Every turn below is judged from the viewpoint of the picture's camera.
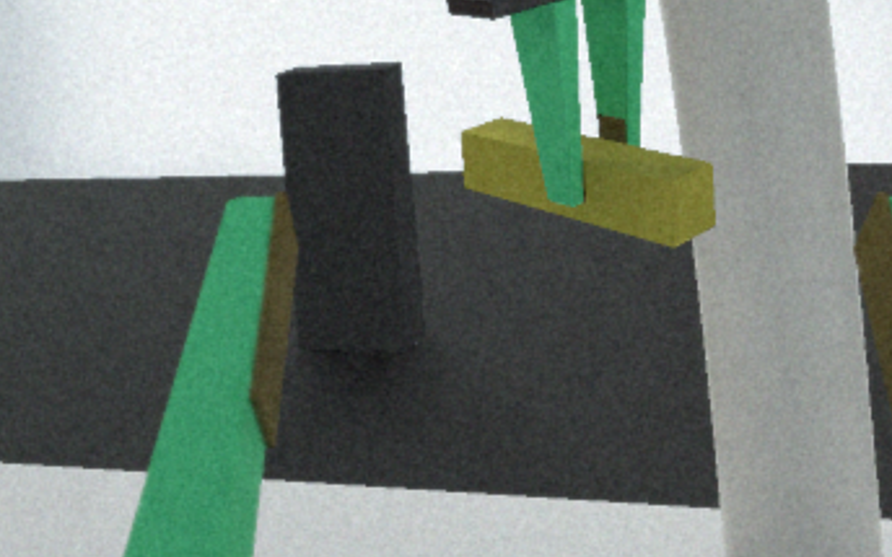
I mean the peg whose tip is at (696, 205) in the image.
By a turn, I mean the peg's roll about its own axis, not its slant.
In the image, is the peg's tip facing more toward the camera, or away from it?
Toward
